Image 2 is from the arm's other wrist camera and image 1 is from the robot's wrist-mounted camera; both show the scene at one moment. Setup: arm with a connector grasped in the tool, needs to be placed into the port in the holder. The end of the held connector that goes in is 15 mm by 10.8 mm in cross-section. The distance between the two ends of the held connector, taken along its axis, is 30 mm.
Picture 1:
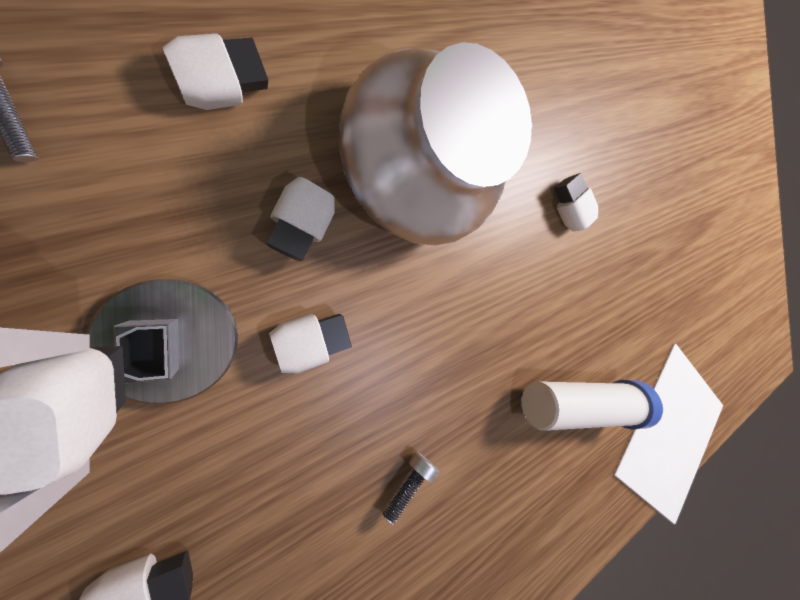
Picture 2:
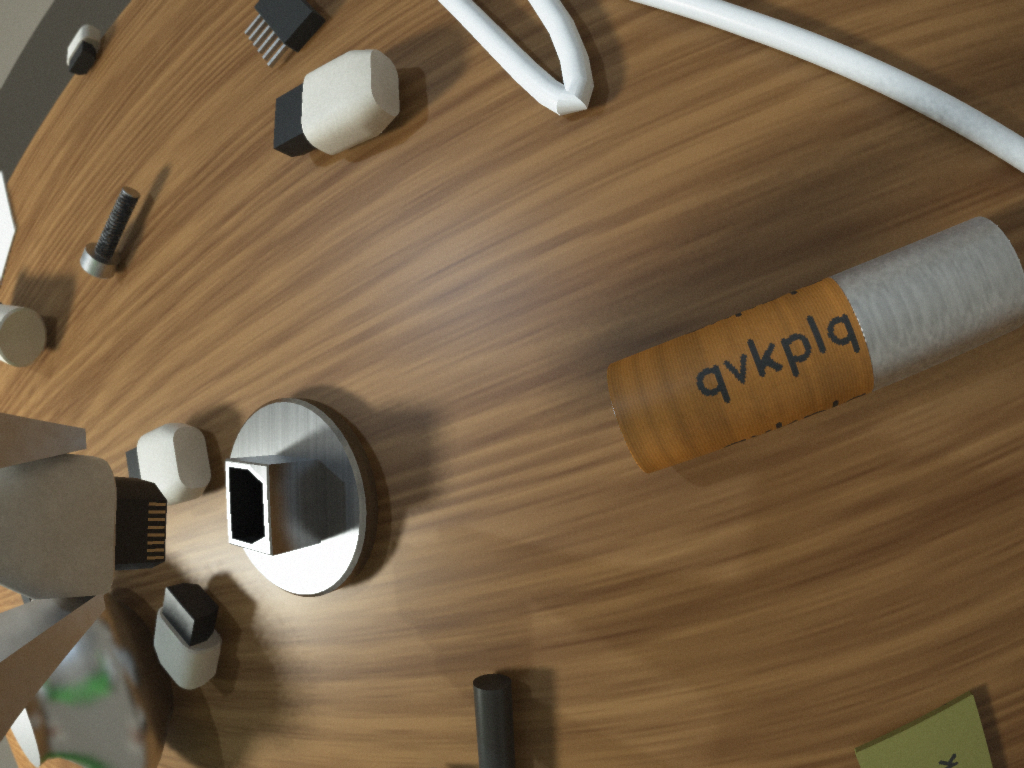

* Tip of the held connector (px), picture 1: (97,375)
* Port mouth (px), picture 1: (142,353)
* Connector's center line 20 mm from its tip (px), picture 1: (50,415)
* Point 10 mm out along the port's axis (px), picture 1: (132,360)
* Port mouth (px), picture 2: (246,506)
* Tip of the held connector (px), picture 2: (150,524)
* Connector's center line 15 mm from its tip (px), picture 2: (76,524)
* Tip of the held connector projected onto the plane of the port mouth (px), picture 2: (255,508)
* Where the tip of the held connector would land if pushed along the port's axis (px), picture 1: (131,354)
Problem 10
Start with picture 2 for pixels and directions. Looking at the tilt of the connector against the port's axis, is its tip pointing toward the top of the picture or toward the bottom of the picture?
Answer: Down
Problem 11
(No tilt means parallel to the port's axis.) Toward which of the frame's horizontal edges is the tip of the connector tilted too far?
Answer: Toward the bottom edge
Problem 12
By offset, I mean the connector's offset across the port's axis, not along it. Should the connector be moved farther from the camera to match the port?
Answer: Yes
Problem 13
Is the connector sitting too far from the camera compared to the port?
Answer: No
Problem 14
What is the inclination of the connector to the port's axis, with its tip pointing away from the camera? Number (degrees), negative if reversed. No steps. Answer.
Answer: +3
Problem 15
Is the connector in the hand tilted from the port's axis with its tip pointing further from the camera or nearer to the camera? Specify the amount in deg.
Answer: 3 degrees further
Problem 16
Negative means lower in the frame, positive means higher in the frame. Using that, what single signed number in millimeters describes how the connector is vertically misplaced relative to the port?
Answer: -0.6 mm
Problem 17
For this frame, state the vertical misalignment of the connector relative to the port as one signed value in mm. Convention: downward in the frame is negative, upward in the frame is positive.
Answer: -0.6 mm
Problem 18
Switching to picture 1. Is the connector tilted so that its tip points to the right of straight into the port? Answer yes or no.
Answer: yes
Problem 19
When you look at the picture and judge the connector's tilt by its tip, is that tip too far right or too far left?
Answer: The tip is too far right.
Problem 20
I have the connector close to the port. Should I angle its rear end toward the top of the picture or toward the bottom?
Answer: Top
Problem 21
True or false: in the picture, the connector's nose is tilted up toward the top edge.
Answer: True
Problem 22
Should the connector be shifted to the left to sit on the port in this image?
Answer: No
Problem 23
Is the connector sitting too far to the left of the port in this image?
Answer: Yes
